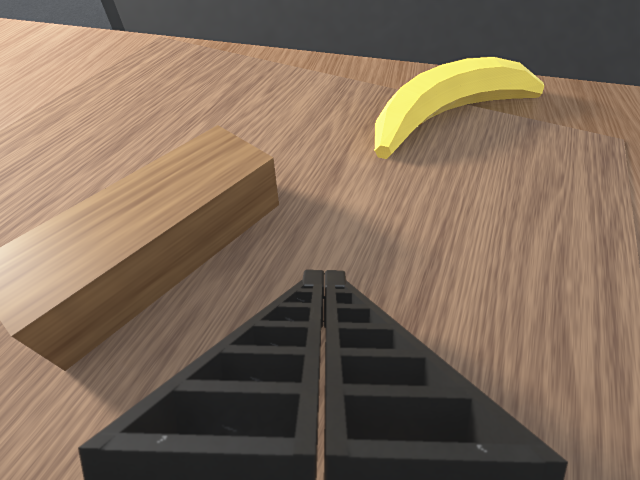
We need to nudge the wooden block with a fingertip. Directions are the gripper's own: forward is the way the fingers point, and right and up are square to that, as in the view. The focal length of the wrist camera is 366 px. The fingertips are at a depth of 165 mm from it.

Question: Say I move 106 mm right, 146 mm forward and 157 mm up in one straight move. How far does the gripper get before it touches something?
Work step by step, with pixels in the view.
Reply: Path of the gripper's tip: [324, 289] to [476, 14]
Height above the table: 15 mm to 54 mm
Nothing is in the way.
Answer: All the way
